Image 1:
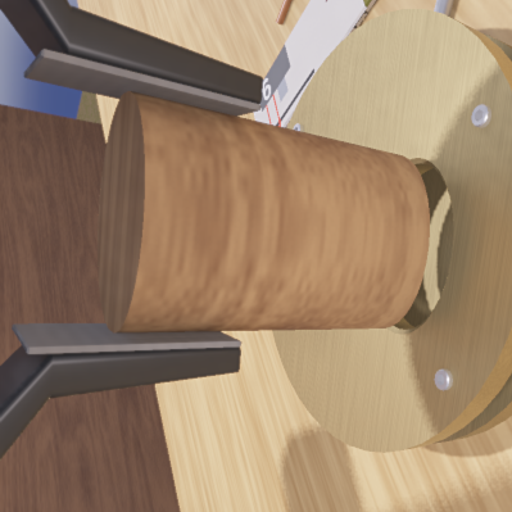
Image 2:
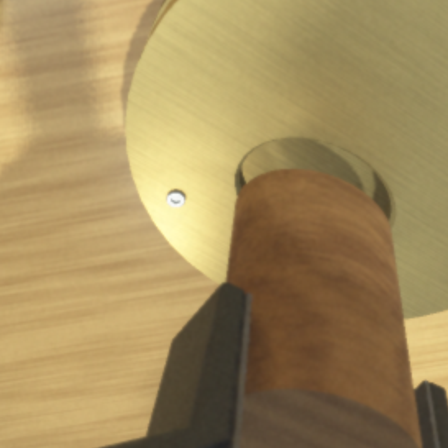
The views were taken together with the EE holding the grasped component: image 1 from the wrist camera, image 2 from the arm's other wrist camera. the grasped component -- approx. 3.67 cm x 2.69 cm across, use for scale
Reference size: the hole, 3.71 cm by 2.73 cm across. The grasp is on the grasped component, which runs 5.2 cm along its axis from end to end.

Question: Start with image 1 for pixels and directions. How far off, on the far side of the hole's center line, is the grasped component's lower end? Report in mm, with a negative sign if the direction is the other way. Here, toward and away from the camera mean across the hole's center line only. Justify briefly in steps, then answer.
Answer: Image 1: leading end at (386, 242), hole at (406, 247)
Image 2: leading end at (314, 225), hole at (316, 198)
Let g be the gap along the axis, d the offset away from image 1's camera, and s the offset downward in image 1
s ≈ -0.6 mm
In image 1 it looks 4.2 mm out along the axis: 0.77 g + 0.64 d = 4.2
In image 2 it looks 5.6 mm out along the axis: 0.64 g - 0.62 d - 0.45 s = 5.6
Solving: g = 6.8 mm, d = -1.6 mm
=> -1.6
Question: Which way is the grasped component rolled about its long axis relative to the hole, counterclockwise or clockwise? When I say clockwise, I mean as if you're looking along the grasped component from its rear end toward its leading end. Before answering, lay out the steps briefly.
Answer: Across its leading end, its midline runs from (378, 326) to (395, 155)
Matched to the hole, that would run from (375, 326) to (397, 155)
So it's rolled about 2° counterclockwise
=> Counterclockwise
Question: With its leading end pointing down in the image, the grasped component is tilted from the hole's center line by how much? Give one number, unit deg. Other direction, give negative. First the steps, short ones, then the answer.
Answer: Leading end at (386, 242)
50 mm back along its center line: (132, 215)
If it were straight, that would be at (132, 215)
The difference has a component of 0.0 px down in the image
At about 6.48 px/mm, that's 0.0 / 6.48 = 0.0 mm
Its rear end leans asin(0.0 / 50) = 0° that way
=> 0
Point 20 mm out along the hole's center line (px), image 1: (329, 239)
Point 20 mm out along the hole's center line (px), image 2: (317, 264)
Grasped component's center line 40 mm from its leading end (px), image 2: (316, 388)
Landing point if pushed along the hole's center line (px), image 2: (314, 204)
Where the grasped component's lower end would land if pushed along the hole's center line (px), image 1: (411, 244)
